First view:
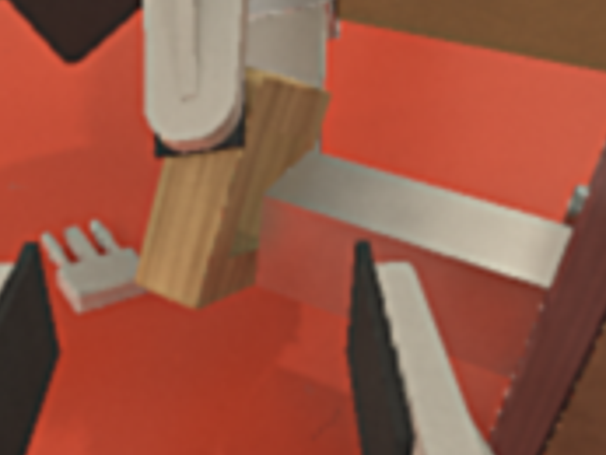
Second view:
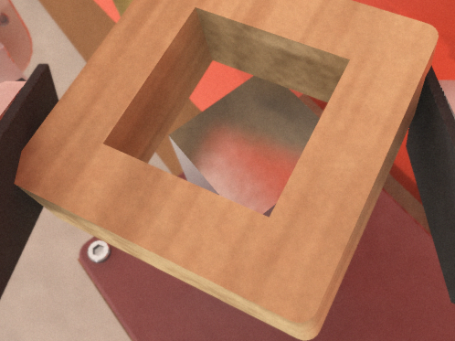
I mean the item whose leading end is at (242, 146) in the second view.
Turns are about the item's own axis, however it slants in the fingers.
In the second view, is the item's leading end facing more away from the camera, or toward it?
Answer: away
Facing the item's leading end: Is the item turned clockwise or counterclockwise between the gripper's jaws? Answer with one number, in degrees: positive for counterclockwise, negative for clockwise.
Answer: 26
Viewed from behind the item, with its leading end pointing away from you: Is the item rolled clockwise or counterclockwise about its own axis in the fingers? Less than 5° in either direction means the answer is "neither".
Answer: clockwise
